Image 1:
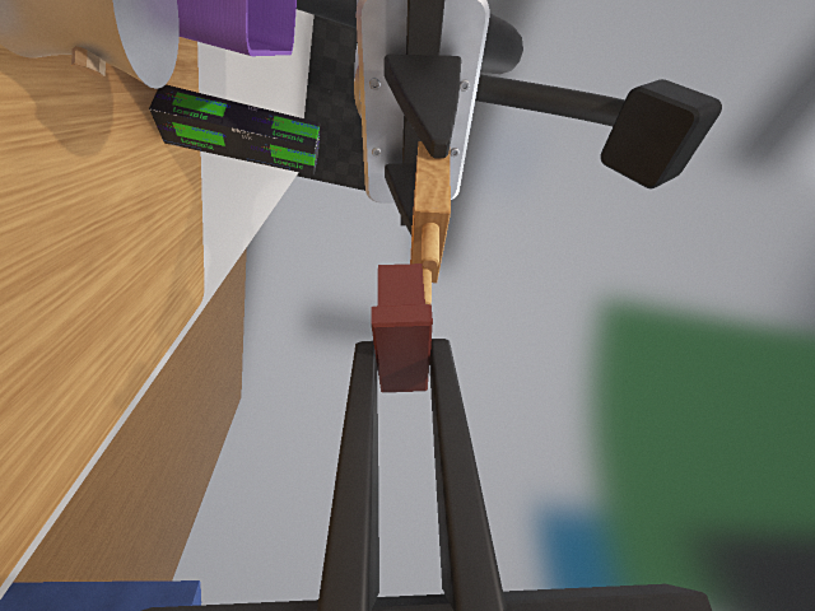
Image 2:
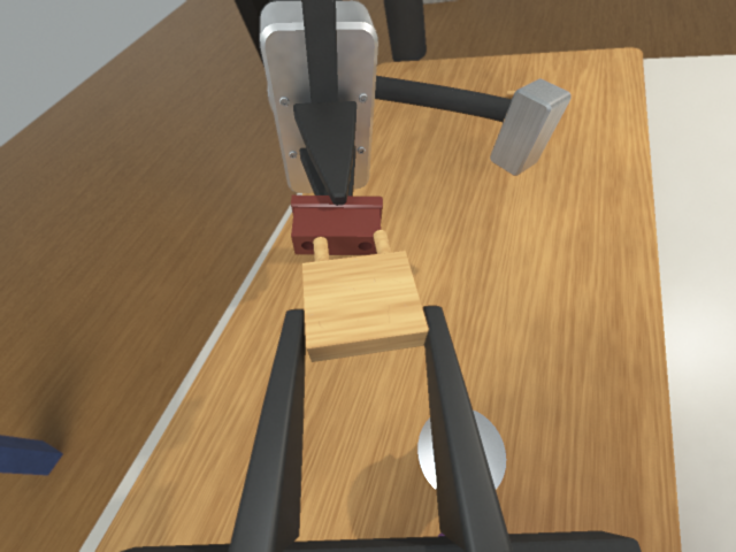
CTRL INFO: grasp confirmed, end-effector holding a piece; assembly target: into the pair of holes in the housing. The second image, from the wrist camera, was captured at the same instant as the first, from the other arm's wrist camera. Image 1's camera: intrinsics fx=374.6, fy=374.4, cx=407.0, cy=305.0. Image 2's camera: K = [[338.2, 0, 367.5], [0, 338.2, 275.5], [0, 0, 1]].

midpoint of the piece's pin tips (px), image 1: (426, 287)
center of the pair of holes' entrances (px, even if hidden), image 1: (401, 303)
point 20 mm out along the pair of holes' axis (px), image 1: (399, 262)
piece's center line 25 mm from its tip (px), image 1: (427, 232)
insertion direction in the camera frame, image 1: [0.04, 0.79, -0.62]
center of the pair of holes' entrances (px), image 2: (337, 246)
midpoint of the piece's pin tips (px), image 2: (350, 237)
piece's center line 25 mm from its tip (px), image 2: (358, 284)
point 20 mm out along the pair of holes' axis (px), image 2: (336, 284)
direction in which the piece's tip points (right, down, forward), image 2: [-0.15, -0.79, 0.60]
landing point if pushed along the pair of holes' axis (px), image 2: (350, 233)
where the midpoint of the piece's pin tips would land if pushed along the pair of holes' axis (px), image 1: (426, 291)
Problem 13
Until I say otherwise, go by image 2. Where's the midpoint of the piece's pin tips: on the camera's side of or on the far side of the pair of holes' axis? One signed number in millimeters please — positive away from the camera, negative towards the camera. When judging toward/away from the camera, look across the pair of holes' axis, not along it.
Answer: -8.9
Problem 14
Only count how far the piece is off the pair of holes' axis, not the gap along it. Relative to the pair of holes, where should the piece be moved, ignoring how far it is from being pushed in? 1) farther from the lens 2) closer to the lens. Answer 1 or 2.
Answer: 1
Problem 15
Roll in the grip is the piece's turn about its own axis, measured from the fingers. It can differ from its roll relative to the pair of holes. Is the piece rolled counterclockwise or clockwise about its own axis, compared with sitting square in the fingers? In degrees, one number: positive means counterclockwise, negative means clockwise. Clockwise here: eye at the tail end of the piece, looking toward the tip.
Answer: 0
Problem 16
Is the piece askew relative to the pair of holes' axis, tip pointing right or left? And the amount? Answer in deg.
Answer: 7° left
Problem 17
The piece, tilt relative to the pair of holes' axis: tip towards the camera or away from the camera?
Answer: away
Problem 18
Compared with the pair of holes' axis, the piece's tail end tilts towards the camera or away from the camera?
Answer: towards
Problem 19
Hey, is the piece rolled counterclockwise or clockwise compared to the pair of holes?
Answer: counterclockwise
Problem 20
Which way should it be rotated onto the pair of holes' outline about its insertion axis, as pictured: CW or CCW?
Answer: CW
